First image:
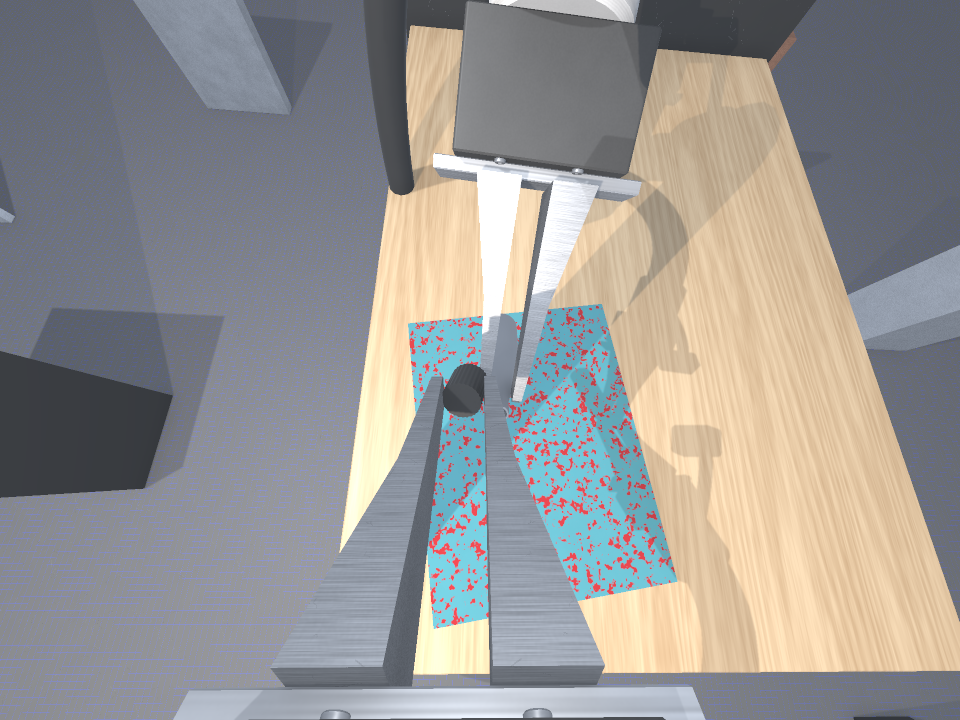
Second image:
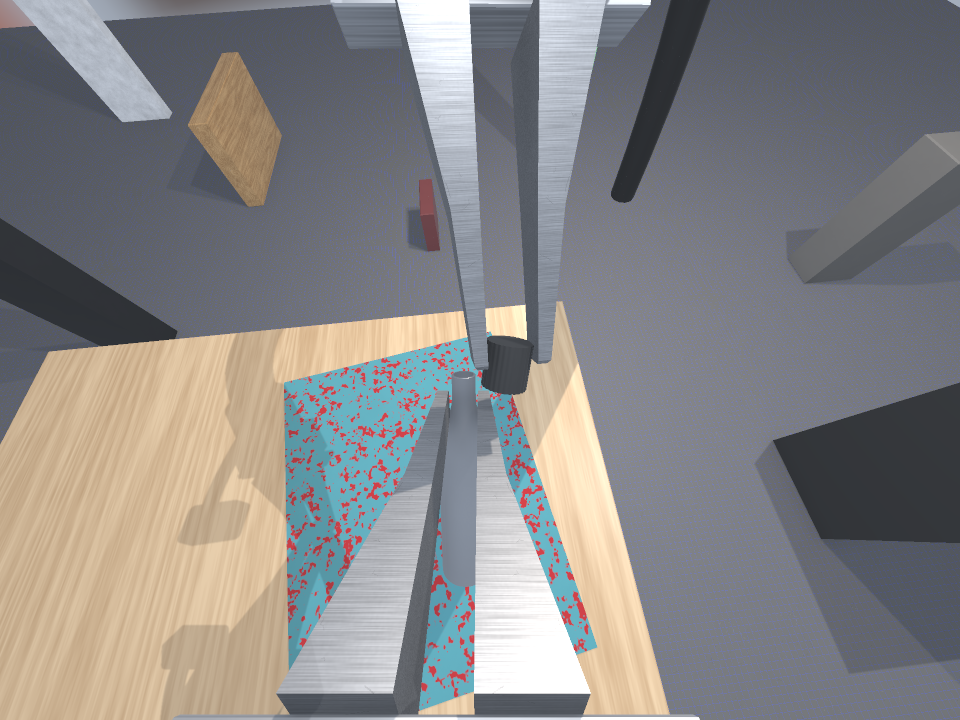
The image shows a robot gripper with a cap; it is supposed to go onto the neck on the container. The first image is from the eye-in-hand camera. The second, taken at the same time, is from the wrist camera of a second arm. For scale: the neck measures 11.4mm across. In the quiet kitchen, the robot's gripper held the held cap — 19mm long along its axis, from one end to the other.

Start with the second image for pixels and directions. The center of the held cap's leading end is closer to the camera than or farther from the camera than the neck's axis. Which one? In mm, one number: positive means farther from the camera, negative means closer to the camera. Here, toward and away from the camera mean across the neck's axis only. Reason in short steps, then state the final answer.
The second image: leading end at (503, 385), neck at (463, 374)
The first image: leading end at (469, 379), neck at (498, 414)
Let g be the gap along the axis, d the offset away from the second image's camera, and s the offset to the right in the second image
s ≈ 17.6 mm
In the second image it looks -4.9 mm out along the axis: 0.95 g + 0.31 d - 0.02 s = -4.9
In the first image it looks -16.6 mm out along the axis: 0.62 g + 0.78 d - 0.1 s = -16.6
Solving: g = 1.9 mm, d = -20.6 mm
=> -20.6
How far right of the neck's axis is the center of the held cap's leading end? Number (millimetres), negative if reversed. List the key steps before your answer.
Leading end at (503, 385), neck at (463, 374)
Gap along the axis ≈ 1.9 mm
Pushed straight on, it lands at (503, 390)
Its miss has a component of 39.7 px right
Scale that way ≈ 2.25 px/mm
Offset = 39.7 / 2.25 = 17.6 mm
=> +17.6
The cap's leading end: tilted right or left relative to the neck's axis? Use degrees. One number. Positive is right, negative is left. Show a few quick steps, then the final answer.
Leading end at (503, 385)
10 mm back along its center line: (507, 362)
If it were straight, that would be at (504, 362)
The difference has a component of 3.1 px right
At about 2.47 px/mm, that's 3.1 / 2.47 = 1.3 mm
Its back end leans asin(1.3 / 10) = 7° that way, so its leading end points left
=> -7
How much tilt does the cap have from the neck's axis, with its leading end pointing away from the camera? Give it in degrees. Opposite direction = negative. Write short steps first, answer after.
If it were straight, the cap would be seen about 70° from end-on
It's seen about 69° from end-on
Its back end leans 70 - 69 = 1° closer to the camera, so its leading end points farther from the camera
=> +1
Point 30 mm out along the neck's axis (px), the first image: (497, 454)
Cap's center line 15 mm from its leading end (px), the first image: (463, 396)
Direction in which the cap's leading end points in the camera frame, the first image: [0.19, -0.45, 0.87]
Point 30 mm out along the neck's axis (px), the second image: (462, 310)
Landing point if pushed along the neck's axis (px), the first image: (470, 377)
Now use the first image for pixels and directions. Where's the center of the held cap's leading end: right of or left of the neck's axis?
Left
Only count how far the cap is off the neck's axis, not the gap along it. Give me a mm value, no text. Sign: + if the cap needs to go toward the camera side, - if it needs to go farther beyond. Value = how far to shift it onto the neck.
-21.6
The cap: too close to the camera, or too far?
Too close
